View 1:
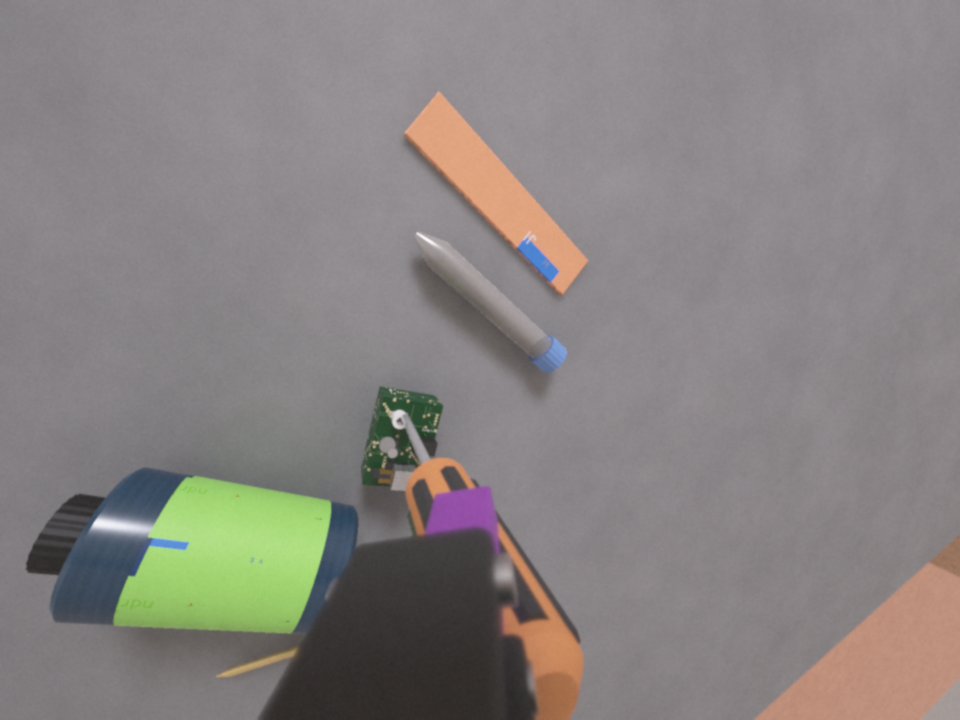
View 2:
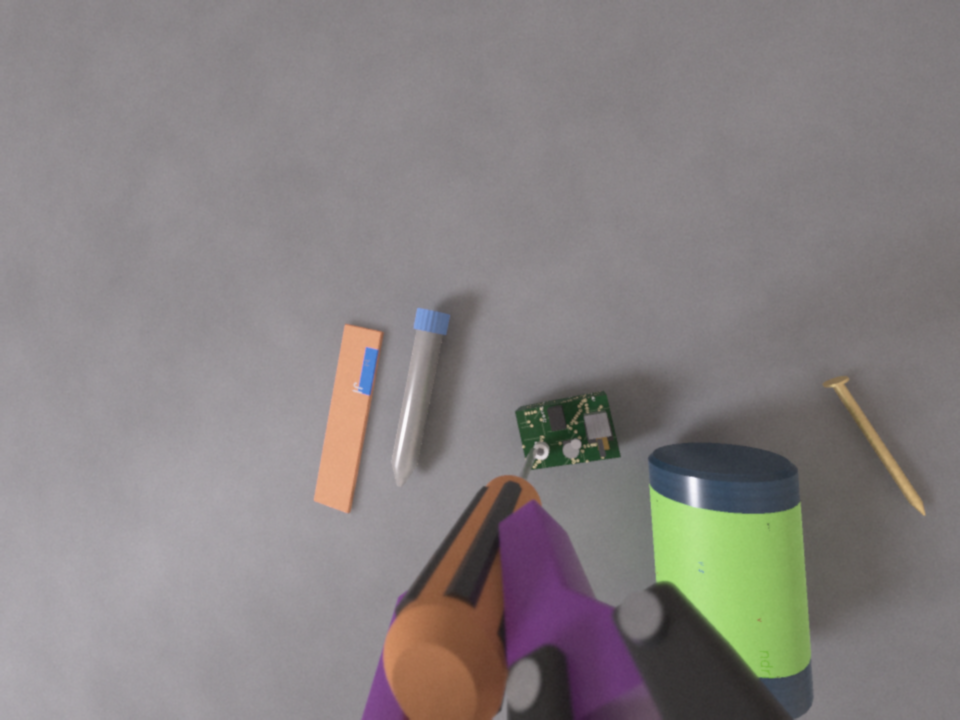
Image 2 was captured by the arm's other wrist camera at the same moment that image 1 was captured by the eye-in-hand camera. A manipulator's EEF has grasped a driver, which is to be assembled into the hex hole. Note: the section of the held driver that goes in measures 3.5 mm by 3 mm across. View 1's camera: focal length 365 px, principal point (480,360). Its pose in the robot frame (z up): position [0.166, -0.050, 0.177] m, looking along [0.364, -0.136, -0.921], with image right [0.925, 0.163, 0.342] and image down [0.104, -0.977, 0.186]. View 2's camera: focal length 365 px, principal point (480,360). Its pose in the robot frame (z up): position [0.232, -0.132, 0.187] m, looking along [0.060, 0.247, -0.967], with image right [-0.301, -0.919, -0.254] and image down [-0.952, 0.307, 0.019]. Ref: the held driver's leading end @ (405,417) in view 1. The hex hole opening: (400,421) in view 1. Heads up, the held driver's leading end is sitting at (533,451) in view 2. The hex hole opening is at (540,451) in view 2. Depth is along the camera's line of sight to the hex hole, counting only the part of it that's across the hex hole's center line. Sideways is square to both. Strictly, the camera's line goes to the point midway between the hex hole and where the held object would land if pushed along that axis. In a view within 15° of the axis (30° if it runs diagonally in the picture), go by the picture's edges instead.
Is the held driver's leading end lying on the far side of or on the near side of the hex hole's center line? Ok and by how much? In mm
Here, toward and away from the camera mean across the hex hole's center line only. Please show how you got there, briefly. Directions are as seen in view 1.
View 1: tip at (405,417), hex hole at (400,421)
View 2: tip at (533,451), hex hole at (540,451)
Let g be the gap along the axis, d the offset away from view 1's camera, and s the offset to the right in view 1
s ≈ 2.4 mm
In view 1 it looks -0.9 mm out along the axis: 0.37 g + 0.93 d - 0.02 s = -0.9
In view 2 it looks 0.8 mm out along the axis: 0.27 g - 0.88 d - 0.39 s = 0.8
Solving: g = 1.5 mm, d = -1.5 mm
Answer: near side, 1.5 mm
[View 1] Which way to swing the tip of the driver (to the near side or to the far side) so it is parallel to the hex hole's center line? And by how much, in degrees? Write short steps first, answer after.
If it were straight, the driver would be seen about 21° from end-on
It's seen about 21° from end-on
Its tail end leans 21 - 21 = 0°
Answer: 0°
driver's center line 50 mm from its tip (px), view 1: (429,471)
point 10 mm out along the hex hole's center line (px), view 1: (404,429)
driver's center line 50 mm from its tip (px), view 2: (516,493)
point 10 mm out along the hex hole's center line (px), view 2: (538,458)
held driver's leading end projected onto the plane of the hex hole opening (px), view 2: (534,450)
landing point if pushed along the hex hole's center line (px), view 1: (404,416)
